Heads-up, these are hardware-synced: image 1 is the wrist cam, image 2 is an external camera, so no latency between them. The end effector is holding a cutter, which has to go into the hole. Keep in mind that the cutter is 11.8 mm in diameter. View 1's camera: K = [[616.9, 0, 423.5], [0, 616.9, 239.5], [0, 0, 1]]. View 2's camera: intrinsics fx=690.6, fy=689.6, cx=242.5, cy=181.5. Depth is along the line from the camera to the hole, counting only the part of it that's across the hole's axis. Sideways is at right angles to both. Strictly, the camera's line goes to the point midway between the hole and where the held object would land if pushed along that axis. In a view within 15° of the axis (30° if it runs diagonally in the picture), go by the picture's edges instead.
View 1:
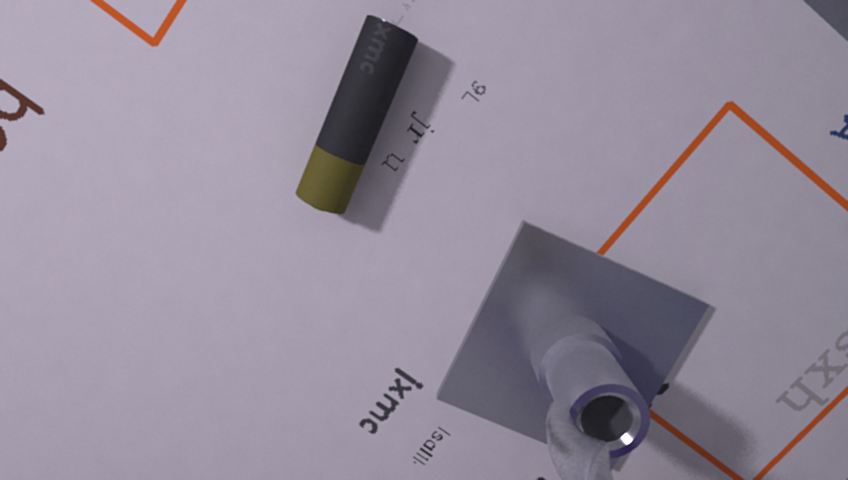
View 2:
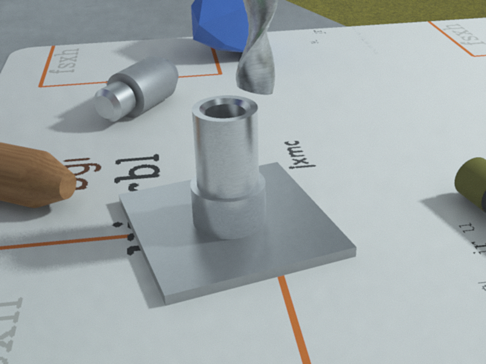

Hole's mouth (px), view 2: [224, 107]
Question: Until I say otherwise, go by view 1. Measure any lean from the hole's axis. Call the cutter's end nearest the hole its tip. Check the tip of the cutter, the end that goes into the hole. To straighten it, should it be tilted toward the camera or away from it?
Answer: Toward the camera
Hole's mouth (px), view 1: [608, 422]
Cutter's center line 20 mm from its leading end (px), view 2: [257, 26]
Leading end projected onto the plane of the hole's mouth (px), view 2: [254, 97]
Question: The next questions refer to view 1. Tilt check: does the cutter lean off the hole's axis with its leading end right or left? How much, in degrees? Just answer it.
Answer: Left, 4.7°
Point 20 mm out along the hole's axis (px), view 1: [637, 474]
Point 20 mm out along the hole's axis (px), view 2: [222, 42]
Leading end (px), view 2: [254, 89]
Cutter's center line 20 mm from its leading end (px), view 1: [587, 466]
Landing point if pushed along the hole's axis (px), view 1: [559, 417]
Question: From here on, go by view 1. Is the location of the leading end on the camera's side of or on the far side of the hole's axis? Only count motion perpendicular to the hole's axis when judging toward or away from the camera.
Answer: Camera's side
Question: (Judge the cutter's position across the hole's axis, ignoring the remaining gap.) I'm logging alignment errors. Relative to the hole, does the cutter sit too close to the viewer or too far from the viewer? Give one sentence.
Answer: It sits too close to the viewer.
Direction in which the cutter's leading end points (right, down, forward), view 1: [-0.03, -0.12, 0.99]
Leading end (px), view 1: [561, 424]
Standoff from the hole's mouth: 2.7 mm
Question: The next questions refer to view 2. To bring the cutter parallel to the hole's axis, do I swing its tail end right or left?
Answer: Left
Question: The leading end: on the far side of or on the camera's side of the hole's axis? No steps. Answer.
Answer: Far side
